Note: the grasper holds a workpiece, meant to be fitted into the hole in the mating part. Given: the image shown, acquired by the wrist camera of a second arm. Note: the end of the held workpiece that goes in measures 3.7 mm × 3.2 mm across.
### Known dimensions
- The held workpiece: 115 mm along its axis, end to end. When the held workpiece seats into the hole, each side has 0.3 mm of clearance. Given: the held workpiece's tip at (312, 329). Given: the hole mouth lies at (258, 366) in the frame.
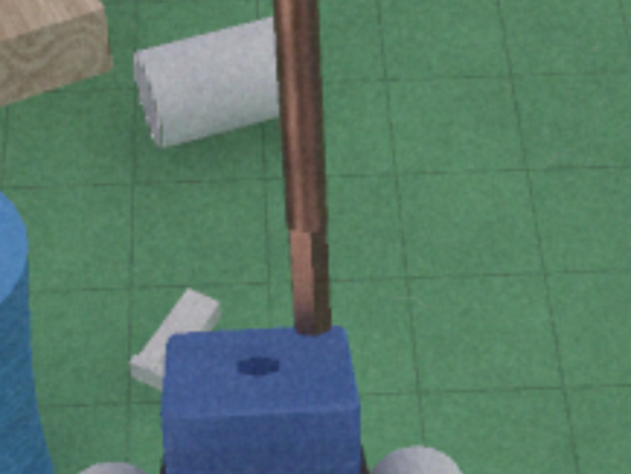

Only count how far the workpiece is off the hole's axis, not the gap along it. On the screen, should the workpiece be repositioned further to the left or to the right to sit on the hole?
It should be repositioned further to the left.
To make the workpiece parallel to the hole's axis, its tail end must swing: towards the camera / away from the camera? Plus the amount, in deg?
Away, 2 deg
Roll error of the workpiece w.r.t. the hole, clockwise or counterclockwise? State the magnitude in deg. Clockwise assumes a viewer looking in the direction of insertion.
Unclear from this view: probably between 12 deg clockwise and 22 deg counterclockwise. A closer look or another angle would help.
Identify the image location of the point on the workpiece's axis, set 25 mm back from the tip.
(297, 48)
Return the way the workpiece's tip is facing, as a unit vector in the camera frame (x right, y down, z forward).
[0.06, 0.86, 0.51]
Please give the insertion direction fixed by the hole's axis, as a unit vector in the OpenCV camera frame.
[0.04, 0.87, 0.49]
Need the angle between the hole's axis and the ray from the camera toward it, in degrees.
65 deg
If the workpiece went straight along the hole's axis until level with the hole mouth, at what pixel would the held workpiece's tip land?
(313, 356)
